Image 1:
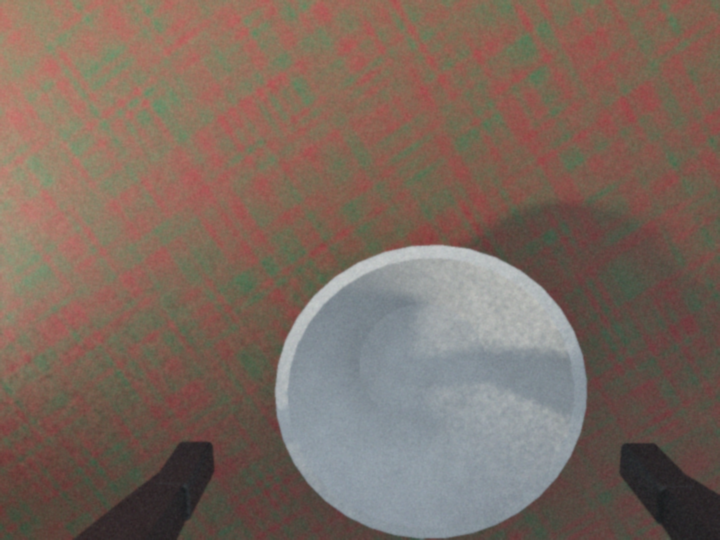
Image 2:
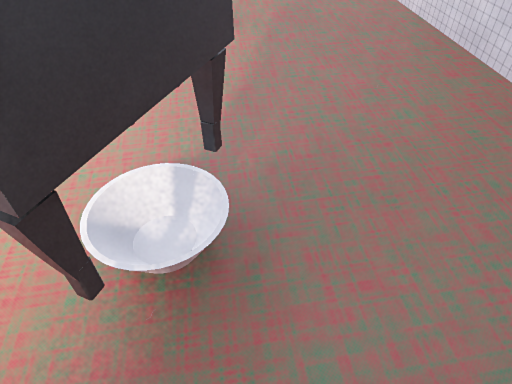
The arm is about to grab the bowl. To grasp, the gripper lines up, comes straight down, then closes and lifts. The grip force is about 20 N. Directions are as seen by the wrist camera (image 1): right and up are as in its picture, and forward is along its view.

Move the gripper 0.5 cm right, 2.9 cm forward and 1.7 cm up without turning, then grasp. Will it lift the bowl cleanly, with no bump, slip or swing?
Yes
